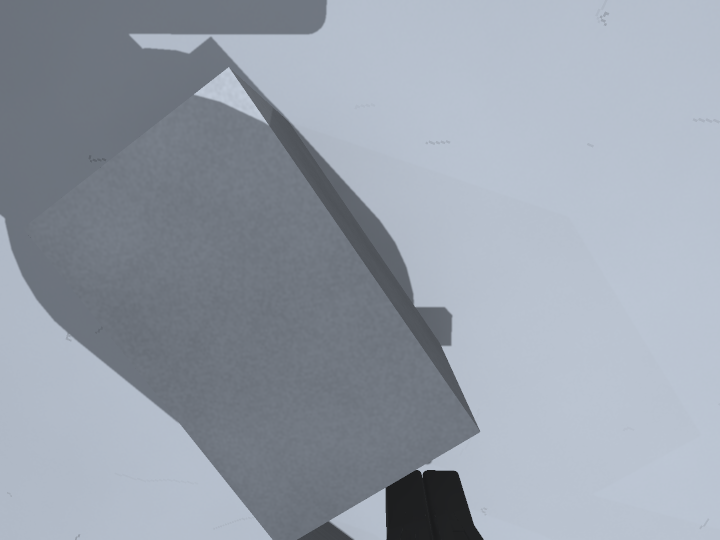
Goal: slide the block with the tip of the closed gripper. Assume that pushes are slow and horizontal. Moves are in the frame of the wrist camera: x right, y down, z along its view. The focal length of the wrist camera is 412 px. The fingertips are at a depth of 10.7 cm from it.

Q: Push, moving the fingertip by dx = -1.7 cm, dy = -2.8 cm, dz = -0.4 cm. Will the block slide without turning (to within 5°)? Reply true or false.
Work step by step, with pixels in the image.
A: The push goes from (421, 490) to (356, 386).
In the image, it goes mostly up.
The center of mass is at (285, 300). Projected to the push's height, it's at (293, 290).
The push's line passes through the center of mass.
Pushing up, through the center of mass, slides it with almost no turn.
Answer: true

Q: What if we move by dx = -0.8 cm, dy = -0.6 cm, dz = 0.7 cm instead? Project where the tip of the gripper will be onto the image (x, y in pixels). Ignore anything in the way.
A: (390, 453)
